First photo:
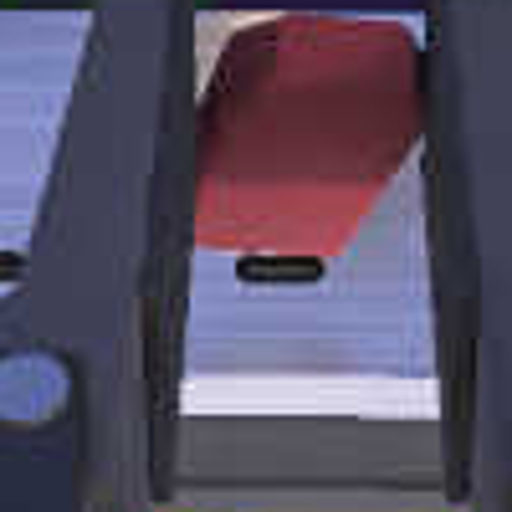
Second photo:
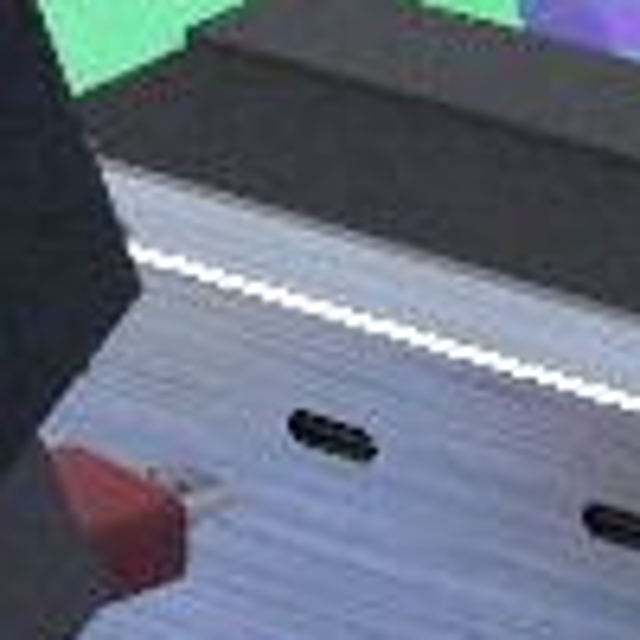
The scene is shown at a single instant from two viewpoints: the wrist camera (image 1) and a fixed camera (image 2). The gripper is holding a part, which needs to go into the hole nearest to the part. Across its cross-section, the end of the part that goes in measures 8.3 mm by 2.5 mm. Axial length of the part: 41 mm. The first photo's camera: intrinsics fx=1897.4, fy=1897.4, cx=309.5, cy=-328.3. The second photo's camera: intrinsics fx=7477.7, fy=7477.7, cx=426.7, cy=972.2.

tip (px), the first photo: (240, 240)
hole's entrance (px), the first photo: (279, 268)
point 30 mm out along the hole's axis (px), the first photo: (275, 151)
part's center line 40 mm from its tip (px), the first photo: (343, 52)
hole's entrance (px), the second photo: (331, 436)
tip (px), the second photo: (201, 483)
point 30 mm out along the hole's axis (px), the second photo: (83, 567)
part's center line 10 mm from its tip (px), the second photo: (97, 520)
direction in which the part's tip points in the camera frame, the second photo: [0.76, -0.31, 0.57]
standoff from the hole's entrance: 20 mm
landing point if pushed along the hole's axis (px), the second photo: (362, 399)
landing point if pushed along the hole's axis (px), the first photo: (246, 309)

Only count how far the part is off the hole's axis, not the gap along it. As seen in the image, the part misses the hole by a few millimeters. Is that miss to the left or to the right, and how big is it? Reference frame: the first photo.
To the left, 3 mm

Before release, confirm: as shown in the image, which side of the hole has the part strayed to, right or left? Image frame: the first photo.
Left

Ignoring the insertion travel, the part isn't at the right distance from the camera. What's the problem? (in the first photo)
It's too close to the camera.

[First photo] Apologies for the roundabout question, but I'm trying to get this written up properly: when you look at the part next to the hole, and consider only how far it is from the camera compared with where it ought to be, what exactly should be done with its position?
Move it farther from the camera

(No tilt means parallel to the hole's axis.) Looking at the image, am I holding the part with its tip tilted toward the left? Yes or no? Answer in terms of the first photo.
Yes

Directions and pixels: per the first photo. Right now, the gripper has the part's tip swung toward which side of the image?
Left

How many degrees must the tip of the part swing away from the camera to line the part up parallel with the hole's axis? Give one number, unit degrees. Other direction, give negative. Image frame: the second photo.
10

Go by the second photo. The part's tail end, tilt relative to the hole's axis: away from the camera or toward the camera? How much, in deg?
away, 10°

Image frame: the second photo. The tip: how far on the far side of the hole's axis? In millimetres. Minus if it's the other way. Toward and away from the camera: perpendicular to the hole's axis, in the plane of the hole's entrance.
-5
